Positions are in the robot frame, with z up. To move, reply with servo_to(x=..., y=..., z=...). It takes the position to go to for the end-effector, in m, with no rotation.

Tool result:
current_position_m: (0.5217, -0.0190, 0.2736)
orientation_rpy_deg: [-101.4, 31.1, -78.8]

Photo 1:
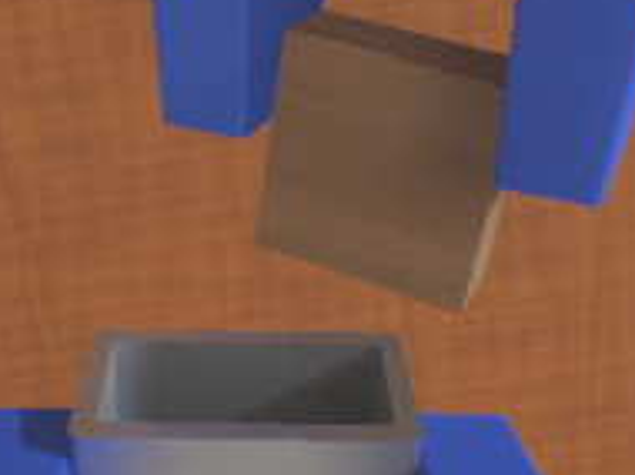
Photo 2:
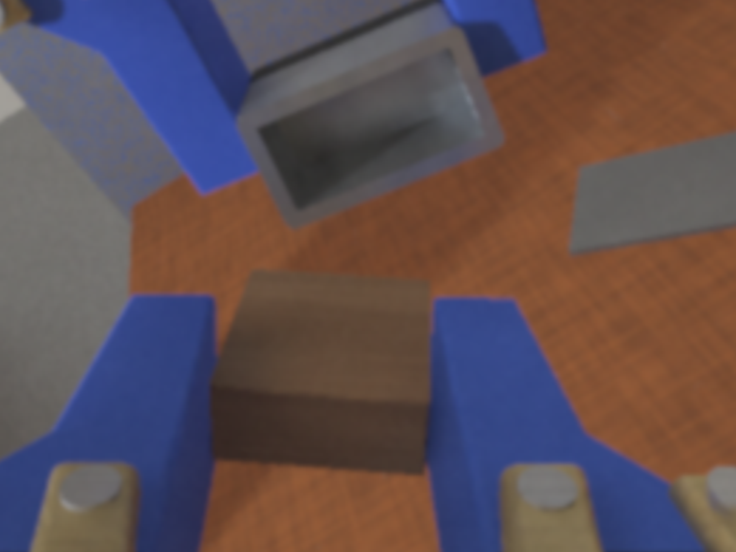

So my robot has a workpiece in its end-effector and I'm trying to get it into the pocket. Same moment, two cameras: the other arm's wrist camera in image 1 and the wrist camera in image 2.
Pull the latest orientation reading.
[-101.4, 31.1, -78.8]
